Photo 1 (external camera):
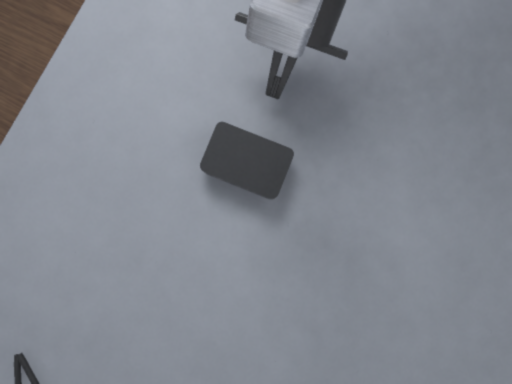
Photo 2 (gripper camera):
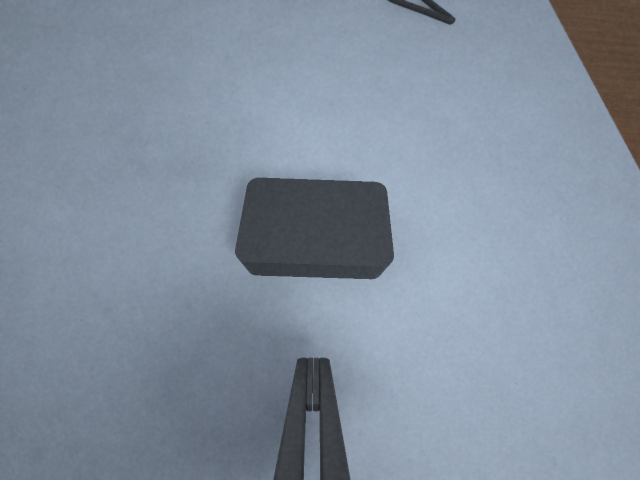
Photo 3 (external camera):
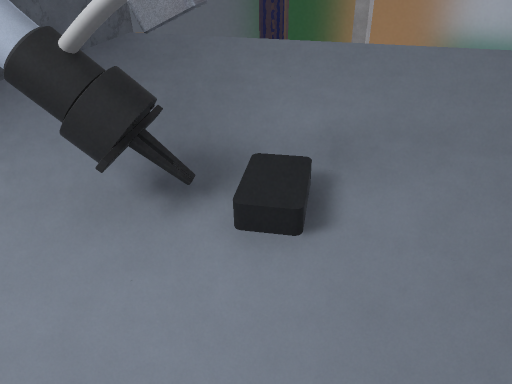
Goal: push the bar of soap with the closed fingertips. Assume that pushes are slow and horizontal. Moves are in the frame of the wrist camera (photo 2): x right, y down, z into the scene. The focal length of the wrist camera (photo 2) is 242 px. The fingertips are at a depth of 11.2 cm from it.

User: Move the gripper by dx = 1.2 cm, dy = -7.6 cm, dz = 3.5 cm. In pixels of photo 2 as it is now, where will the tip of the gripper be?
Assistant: (334, 206)

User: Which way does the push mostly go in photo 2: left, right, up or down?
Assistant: up

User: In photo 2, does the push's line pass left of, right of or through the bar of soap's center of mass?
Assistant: Right of it

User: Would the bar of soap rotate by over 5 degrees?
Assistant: Yes
